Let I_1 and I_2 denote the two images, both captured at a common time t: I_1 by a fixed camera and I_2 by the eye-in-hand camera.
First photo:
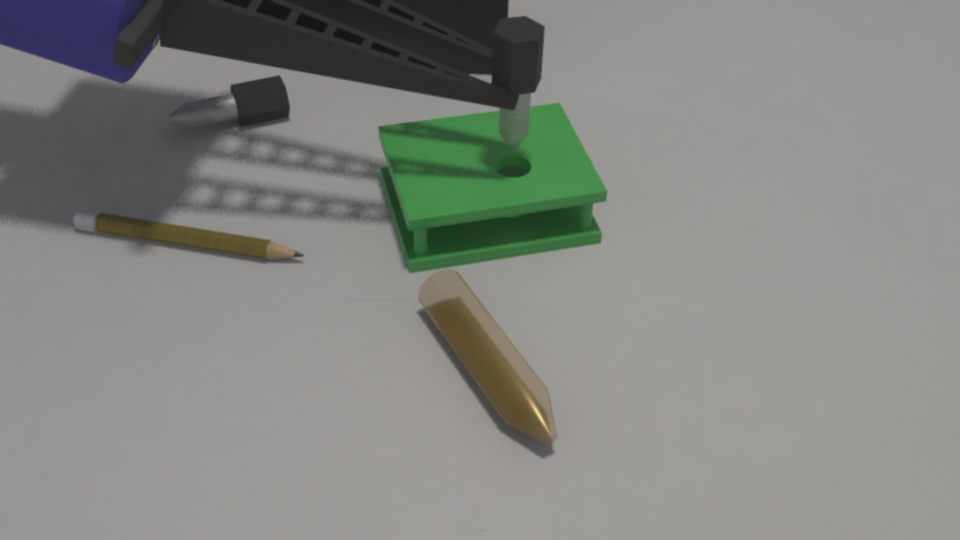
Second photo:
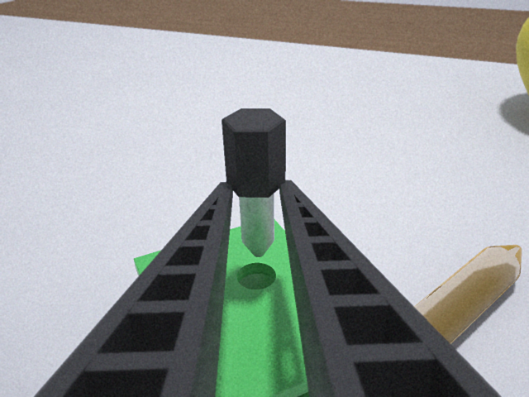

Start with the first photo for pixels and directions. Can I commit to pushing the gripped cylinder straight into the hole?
Yes. It's lined up and straight, so slide it straight in.
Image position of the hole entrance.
[513, 166]
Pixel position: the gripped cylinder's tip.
[512, 146]
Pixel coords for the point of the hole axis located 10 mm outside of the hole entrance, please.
[514, 145]
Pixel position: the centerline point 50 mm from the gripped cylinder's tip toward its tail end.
[519, 29]
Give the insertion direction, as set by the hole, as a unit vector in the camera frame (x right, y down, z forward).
[-0.02, 0.73, 0.68]
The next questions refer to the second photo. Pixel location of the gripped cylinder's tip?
[258, 253]
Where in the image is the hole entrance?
[256, 275]
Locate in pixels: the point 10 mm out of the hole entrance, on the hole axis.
[255, 254]
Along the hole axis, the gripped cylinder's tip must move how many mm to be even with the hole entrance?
10 mm
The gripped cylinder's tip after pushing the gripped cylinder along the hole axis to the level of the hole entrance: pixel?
[259, 276]
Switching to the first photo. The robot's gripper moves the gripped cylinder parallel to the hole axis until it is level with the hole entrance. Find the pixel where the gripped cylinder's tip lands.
[511, 167]
